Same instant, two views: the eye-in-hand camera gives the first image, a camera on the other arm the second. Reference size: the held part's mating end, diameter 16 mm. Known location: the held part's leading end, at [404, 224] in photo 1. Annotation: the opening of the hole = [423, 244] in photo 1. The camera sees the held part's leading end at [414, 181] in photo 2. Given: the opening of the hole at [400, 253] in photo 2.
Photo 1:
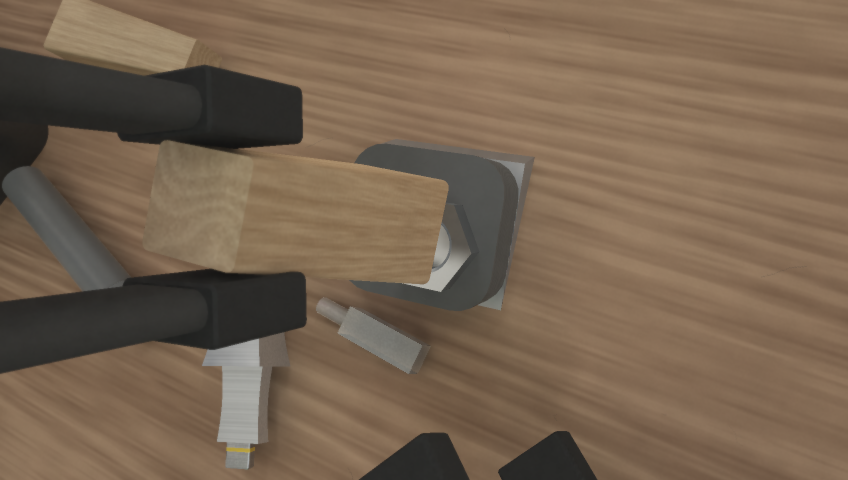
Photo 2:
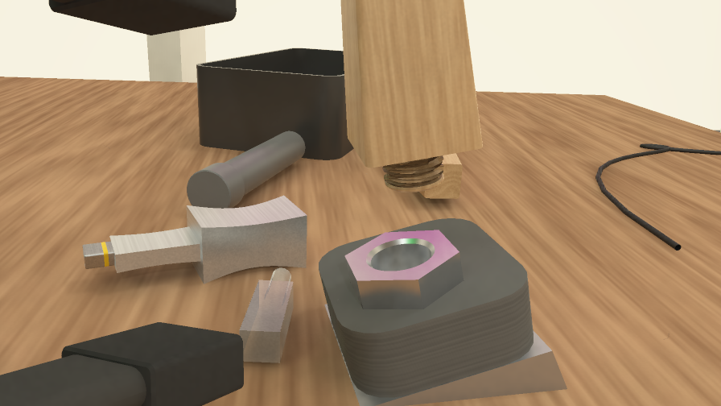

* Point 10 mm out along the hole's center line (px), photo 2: [393, 220]
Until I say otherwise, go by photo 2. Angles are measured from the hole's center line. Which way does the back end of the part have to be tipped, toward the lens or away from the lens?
Away from the lens
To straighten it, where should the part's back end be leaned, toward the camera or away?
It should be leaned away from the camera.
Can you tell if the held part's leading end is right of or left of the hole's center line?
Right
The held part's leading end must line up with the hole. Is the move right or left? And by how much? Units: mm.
7.1 mm left
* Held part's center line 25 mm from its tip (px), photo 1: [369, 221]
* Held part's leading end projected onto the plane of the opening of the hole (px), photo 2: [425, 248]
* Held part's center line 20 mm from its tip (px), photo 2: [407, 106]
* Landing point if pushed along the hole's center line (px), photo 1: [429, 223]
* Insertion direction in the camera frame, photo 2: [0.19, 0.91, 0.37]
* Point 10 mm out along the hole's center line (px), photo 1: [411, 246]
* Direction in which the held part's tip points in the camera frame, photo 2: [0.12, 0.91, 0.40]
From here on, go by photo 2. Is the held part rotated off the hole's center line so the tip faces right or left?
Left
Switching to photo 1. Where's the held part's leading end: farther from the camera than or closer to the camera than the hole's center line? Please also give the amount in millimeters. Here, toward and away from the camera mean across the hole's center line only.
2.6 mm closer
